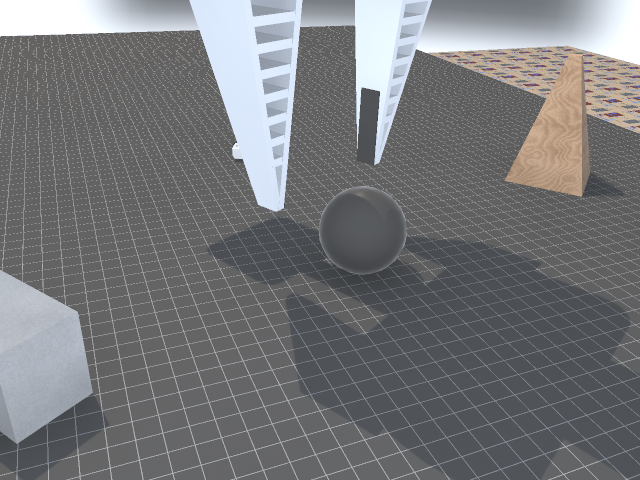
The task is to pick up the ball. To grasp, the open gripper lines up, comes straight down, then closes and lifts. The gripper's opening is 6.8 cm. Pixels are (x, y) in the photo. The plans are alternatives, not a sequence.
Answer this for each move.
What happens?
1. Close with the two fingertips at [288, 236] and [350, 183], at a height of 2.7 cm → It slips out as the fingers close.
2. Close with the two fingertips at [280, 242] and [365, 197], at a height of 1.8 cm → A finger catches its edge, and pushes it aside.
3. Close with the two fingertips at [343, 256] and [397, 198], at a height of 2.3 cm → It's held firmly, and lifts cleanly.
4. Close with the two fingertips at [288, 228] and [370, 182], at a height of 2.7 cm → It slips out as the fingers close.
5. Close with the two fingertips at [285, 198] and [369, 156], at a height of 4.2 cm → The fingers miss it, and close on air.
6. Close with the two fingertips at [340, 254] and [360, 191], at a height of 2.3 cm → It's held firmly, and lifts cleanly.
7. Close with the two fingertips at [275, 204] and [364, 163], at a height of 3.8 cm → The fingers miss it, and close on air.
